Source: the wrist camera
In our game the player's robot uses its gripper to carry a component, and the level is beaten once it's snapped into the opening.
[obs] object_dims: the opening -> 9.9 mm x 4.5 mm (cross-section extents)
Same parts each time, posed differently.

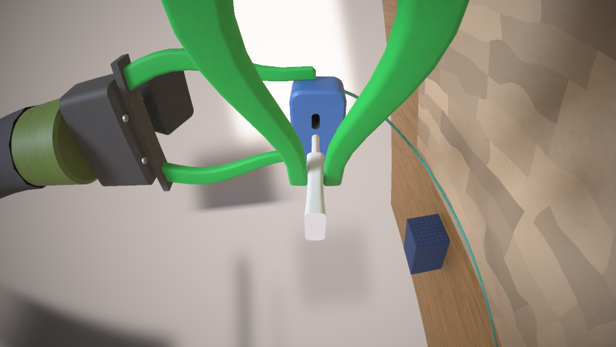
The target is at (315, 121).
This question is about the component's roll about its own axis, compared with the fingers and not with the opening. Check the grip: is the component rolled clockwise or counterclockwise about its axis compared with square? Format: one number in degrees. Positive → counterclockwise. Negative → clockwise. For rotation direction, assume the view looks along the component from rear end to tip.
0.0

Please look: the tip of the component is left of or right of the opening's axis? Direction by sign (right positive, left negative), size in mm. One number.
0.0

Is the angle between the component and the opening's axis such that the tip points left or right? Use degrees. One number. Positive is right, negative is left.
0.0

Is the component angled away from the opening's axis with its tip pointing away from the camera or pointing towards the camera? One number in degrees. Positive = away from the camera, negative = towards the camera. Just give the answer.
0.0

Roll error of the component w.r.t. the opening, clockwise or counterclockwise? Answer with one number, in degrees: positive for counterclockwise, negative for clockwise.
0.0

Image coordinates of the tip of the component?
(315, 141)

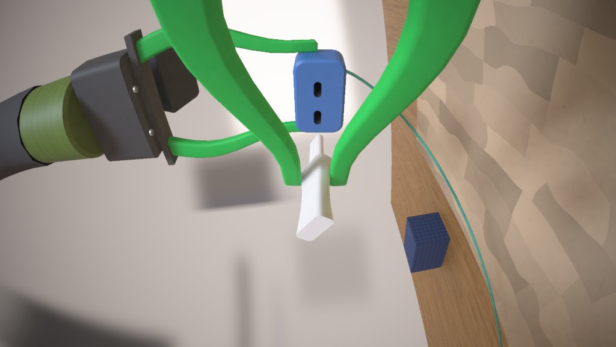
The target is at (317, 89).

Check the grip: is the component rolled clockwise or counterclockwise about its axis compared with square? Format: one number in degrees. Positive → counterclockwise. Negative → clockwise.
-31.4

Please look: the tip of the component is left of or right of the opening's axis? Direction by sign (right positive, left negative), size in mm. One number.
-0.7

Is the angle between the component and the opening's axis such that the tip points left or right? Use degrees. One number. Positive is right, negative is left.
+1.0

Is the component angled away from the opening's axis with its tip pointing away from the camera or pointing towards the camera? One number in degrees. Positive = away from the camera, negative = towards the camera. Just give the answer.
-1.8

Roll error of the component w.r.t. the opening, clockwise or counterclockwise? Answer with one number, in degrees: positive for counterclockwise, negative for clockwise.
-31.4

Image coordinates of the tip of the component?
(316, 140)

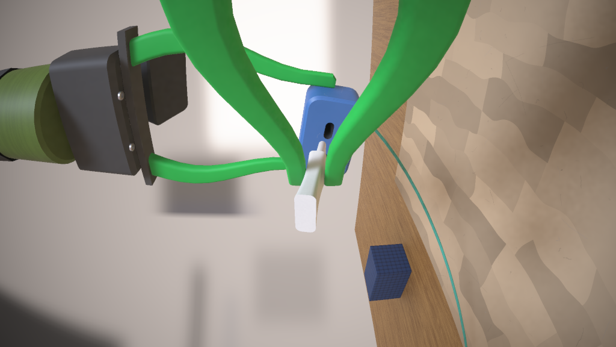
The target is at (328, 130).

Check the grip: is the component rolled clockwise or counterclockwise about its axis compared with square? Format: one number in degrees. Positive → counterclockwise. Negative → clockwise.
-0.4

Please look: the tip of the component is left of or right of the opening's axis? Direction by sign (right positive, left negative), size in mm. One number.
-3.9

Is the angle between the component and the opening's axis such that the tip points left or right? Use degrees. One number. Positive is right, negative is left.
+7.7

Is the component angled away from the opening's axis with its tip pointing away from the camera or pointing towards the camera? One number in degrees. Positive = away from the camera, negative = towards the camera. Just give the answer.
+8.0

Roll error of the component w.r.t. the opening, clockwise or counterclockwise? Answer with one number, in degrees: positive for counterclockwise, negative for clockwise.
+9.5

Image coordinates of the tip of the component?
(322, 148)

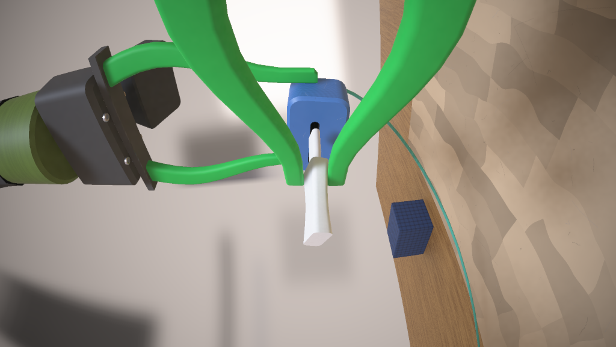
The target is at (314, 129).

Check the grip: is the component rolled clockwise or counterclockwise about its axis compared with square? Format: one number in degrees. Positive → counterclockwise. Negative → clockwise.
-16.5

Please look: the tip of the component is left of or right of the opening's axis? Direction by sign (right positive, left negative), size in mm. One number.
-0.2

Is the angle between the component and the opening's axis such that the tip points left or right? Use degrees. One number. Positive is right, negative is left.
-1.2

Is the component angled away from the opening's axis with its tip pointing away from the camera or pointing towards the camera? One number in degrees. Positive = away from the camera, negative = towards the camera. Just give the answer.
-10.9

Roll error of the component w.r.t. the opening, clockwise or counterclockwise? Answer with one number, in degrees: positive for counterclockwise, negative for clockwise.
-12.5

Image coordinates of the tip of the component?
(314, 134)

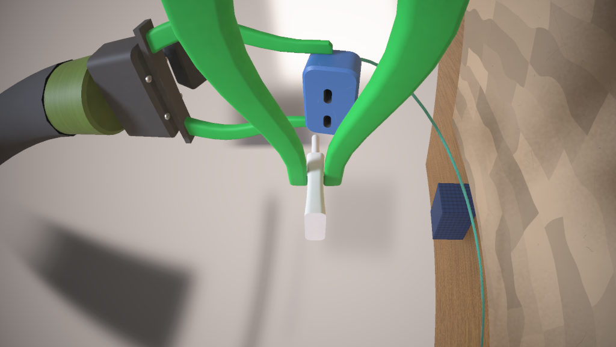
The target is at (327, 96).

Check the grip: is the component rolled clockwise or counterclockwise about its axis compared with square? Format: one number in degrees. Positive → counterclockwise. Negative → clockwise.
0.0

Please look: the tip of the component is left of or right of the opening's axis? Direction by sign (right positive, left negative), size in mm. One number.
-0.3

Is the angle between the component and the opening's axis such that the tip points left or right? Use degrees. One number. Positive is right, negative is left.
-8.3

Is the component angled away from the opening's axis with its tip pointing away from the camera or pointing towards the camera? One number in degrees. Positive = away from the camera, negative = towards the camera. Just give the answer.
+13.1

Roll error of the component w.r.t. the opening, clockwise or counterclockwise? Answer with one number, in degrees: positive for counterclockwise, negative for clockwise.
0.0

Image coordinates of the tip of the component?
(315, 141)

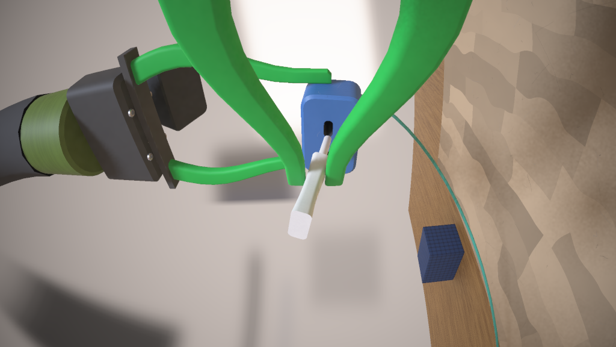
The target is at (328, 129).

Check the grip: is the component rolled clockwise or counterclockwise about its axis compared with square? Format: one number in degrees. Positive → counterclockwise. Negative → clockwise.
-9.4

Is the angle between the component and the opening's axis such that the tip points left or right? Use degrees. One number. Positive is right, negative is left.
+7.0

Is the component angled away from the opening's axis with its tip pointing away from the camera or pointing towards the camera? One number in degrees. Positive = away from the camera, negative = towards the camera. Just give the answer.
-0.5

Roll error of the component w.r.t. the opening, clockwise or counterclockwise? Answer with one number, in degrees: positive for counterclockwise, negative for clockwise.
-9.4

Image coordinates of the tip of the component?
(326, 142)

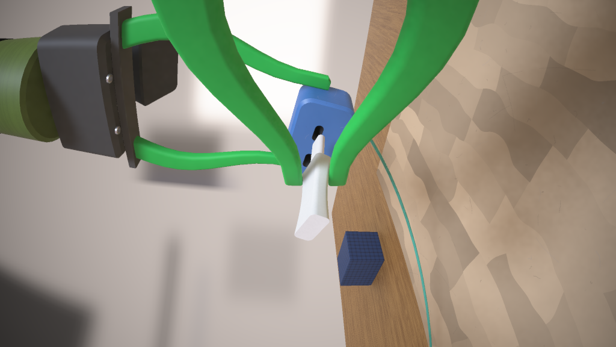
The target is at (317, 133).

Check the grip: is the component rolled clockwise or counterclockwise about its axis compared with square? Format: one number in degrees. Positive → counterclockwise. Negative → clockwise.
-26.2

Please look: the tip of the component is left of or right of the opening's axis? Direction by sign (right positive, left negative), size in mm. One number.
+0.4

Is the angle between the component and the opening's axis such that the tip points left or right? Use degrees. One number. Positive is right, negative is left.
+3.3

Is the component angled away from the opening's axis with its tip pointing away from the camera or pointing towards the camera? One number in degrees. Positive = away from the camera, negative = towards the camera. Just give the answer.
-1.0

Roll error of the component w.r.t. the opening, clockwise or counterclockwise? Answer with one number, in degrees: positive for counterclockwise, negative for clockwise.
-10.1

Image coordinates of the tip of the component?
(318, 141)

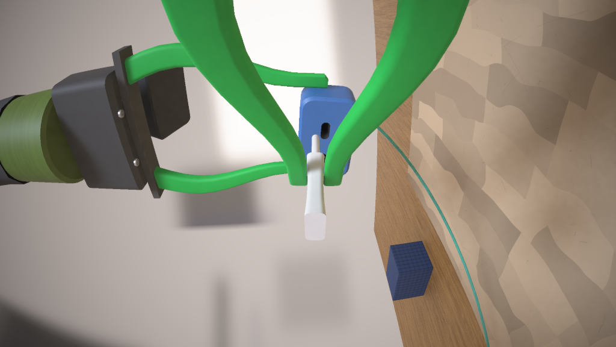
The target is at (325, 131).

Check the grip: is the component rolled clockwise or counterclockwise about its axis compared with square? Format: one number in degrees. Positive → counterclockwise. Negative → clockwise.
0.0

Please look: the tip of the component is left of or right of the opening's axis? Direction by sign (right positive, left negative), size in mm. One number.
-5.1

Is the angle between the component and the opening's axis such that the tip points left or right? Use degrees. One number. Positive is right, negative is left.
+1.2

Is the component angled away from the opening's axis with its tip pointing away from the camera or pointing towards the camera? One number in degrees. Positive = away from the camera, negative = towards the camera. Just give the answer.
-5.0

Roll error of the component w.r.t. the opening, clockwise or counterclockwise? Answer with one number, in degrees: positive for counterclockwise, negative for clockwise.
+4.1

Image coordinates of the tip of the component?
(315, 141)
